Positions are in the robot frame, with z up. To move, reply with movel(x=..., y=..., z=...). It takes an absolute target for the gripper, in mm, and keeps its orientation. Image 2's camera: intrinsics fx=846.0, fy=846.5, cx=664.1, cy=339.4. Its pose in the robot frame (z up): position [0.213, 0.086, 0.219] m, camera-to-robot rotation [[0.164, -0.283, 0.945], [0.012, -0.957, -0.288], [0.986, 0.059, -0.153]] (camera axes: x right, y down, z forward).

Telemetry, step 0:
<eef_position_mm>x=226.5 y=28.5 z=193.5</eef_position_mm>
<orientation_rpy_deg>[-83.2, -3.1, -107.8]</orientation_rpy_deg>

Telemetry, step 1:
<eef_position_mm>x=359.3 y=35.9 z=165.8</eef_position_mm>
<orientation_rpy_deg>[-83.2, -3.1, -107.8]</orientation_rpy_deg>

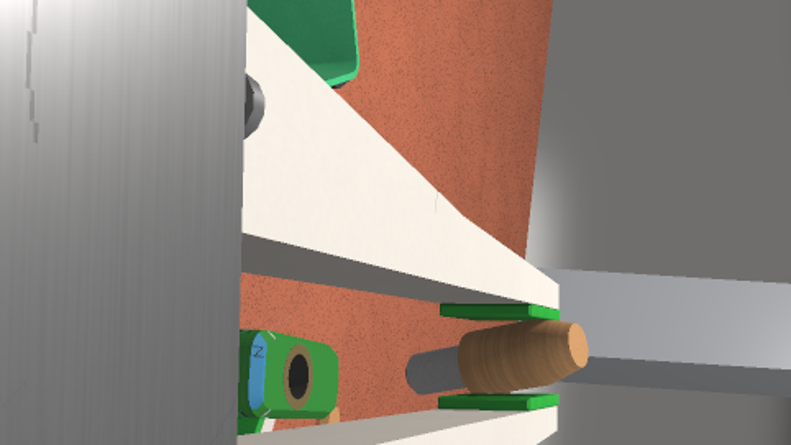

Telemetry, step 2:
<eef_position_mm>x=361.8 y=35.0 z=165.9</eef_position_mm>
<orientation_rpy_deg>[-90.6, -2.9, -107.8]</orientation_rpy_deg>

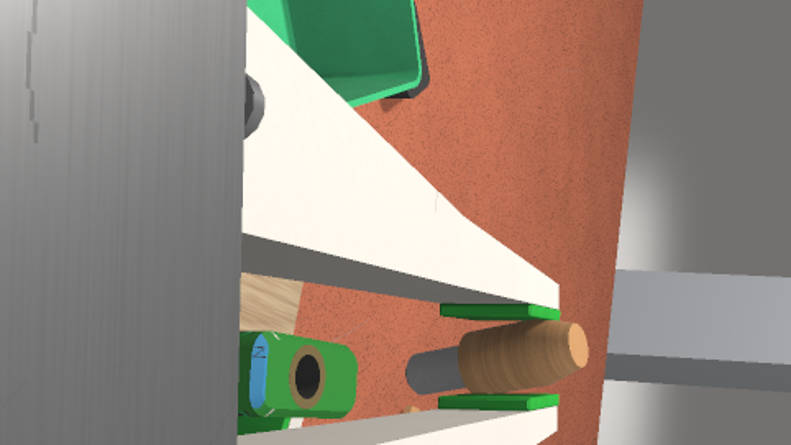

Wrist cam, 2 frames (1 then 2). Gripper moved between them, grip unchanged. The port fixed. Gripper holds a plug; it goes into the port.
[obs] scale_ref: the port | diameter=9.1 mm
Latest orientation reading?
[-90.6, -2.9, -107.8]
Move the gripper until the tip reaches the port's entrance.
movel(x=363.3, y=32.5, z=142.0)
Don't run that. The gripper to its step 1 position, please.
movel(x=359.3, y=35.9, z=165.8)
